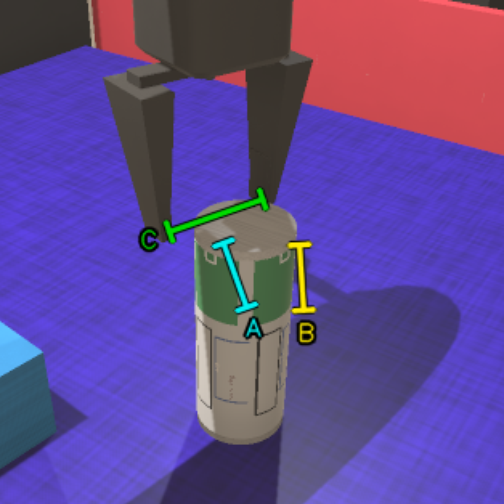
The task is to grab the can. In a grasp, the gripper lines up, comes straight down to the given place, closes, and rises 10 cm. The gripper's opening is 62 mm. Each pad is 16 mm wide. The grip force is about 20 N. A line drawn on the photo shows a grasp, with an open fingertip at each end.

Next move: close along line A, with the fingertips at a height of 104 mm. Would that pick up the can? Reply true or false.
true
